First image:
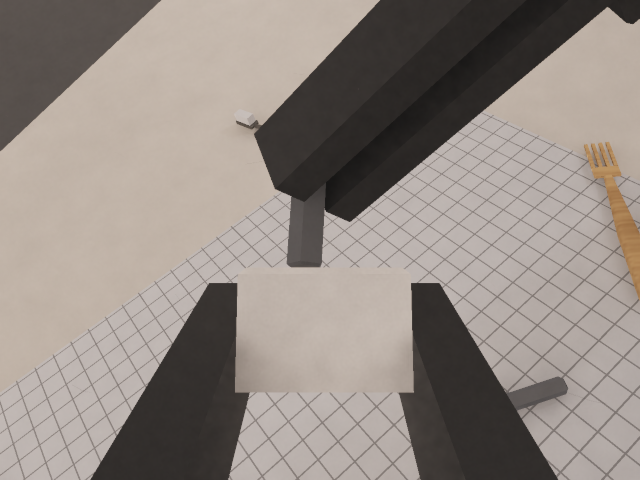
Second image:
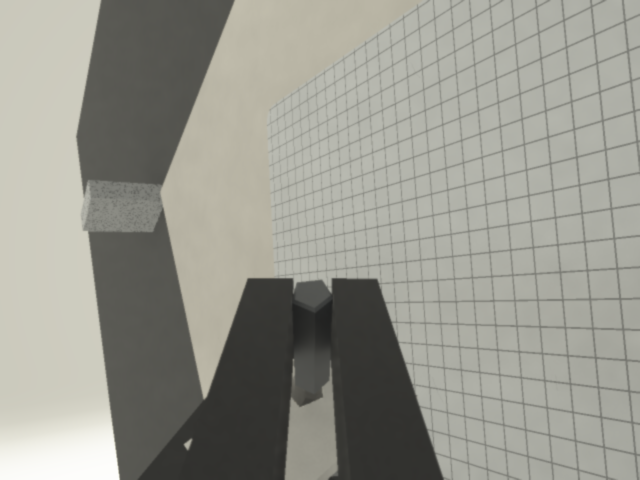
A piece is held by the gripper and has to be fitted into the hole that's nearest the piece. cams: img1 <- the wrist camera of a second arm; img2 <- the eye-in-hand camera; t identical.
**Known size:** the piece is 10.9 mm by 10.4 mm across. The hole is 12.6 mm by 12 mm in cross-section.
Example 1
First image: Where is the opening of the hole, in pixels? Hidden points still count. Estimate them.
[300, 282]

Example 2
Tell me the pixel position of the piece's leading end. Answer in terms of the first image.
[305, 267]

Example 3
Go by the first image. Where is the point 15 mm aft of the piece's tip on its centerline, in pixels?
[308, 220]

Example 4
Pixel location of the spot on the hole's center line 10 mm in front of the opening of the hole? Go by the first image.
[301, 249]

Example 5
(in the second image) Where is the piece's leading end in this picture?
[311, 379]

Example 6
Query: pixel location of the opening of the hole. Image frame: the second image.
[305, 387]

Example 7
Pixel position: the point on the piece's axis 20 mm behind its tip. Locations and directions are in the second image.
[311, 344]

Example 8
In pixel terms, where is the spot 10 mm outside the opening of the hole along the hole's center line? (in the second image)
[301, 372]

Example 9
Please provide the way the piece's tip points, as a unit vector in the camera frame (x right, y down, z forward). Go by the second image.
[-0.02, 0.68, 0.73]

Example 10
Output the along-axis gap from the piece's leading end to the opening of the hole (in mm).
4.7 mm

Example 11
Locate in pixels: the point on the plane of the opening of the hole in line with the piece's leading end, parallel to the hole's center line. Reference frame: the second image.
[313, 385]

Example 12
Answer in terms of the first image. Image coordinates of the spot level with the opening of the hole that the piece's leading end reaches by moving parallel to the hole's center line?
[305, 283]

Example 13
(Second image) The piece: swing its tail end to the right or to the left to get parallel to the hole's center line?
left

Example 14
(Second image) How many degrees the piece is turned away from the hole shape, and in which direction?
23° counterclockwise

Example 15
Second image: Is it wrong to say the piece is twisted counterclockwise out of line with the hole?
No

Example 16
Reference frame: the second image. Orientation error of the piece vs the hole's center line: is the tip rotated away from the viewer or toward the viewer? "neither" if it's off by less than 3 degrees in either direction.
neither
